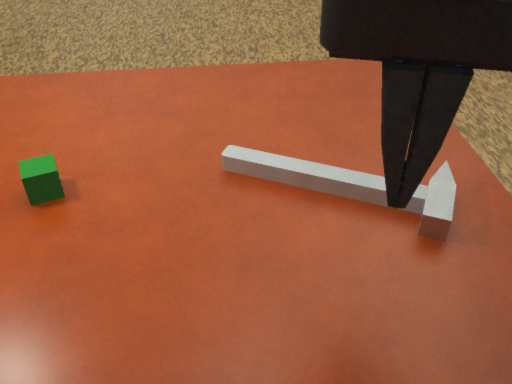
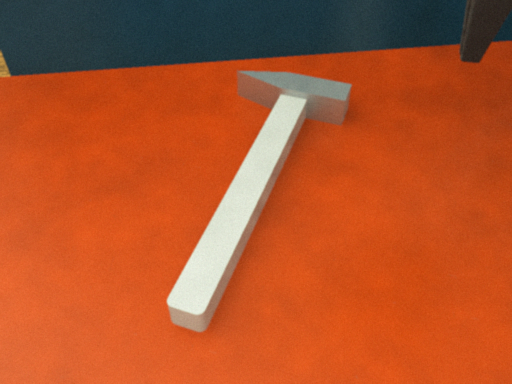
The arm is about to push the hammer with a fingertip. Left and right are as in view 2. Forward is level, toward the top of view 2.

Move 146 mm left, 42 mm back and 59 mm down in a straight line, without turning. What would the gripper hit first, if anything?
Nothing
